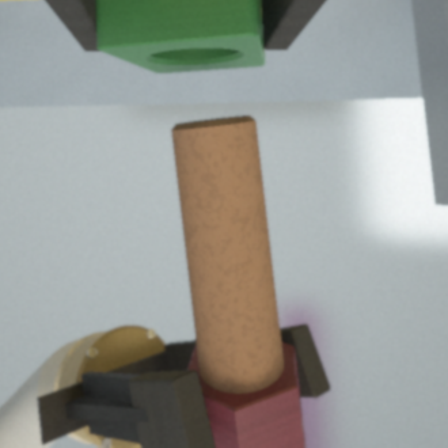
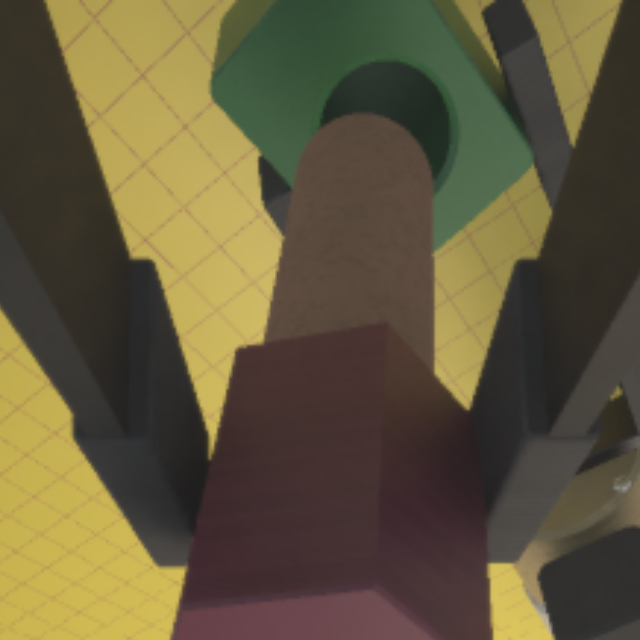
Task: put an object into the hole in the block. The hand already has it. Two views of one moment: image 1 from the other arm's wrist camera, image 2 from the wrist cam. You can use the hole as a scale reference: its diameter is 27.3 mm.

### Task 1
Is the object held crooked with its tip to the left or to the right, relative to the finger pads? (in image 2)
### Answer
right
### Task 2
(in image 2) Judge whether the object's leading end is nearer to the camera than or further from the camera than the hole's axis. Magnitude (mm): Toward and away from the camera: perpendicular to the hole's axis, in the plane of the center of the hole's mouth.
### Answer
0.0 mm
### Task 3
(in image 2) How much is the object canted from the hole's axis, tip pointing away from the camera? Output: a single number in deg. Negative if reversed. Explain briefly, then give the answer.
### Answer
Tip at (364, 187)
50 mm back along its center line: (351, 333)
If it were straight, that would be at (375, 331)
The difference has a component of 0.2 px nearer to the camera
At about 5.91 px/mm, that's 0.2 / 5.91 = 0.0 mm
Its tail end leans asin(0.0 / 50) = 0° that way
Answer: 0
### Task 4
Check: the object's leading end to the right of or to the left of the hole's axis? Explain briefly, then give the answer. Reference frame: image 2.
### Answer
Tip at (364, 187), hole at (385, 141)
Gap along the axis ≈ 19.2 mm
Pushed straight in, it lands at (360, 145)
Its miss has a component of 24.8 px to the left
Scale that way ≈ 4.88 px/mm
Offset = 24.8 / 4.88 = 5.1 mm
Answer: left
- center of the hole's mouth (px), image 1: (194, 57)
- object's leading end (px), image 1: (212, 119)
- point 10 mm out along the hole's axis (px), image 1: (196, 90)
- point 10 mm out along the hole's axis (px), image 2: (387, 163)
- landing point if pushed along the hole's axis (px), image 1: (209, 58)
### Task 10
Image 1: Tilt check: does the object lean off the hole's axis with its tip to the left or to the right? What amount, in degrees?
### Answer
4° left
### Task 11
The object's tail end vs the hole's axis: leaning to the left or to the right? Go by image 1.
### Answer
right
